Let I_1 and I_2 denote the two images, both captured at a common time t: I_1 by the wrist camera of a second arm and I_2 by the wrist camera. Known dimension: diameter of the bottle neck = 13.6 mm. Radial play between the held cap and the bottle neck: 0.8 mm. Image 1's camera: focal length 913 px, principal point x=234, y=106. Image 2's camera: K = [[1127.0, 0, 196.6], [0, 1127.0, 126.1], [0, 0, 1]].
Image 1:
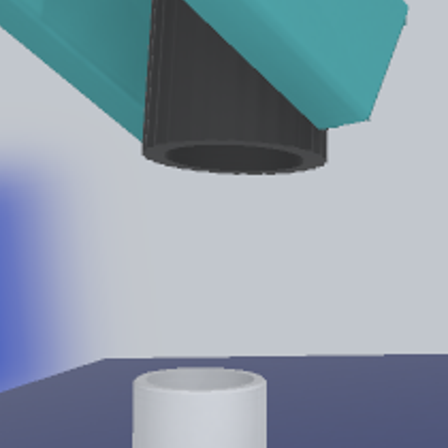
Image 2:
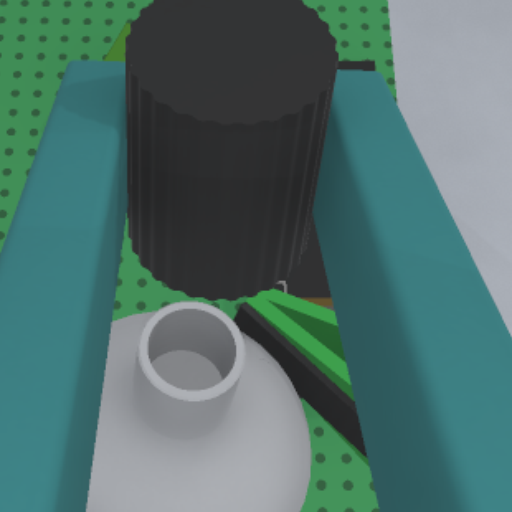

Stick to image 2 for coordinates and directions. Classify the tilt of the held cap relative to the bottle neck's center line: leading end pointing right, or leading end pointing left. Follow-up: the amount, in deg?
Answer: 5.1° right
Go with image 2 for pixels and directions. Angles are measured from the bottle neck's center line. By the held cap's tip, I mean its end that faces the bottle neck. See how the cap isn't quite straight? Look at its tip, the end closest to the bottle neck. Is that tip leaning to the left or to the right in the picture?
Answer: Right
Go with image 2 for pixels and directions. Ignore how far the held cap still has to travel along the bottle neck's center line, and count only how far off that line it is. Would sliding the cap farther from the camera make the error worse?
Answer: Yes
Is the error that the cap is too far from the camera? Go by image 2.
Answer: Yes
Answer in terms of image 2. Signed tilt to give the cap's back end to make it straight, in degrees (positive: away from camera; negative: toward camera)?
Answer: -5.7°
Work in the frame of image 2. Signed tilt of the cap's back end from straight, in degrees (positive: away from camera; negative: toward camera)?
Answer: +5.7°
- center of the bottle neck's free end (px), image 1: x=200, y=378
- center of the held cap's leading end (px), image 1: x=234, y=158
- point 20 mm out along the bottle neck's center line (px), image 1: x=202, y=182
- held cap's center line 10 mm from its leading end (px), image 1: x=238, y=69
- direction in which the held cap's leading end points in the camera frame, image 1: [-0.04, 0.97, -0.24]
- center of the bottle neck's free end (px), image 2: x=192, y=348
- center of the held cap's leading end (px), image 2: x=217, y=226
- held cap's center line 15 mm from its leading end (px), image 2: x=225, y=133
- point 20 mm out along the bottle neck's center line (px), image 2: x=210, y=269
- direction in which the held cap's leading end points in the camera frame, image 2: [-0.04, 0.68, 0.73]
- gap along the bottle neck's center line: 0.0226 m
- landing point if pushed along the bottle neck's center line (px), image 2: x=196, y=319
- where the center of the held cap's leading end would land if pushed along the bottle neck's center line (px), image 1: x=233, y=374
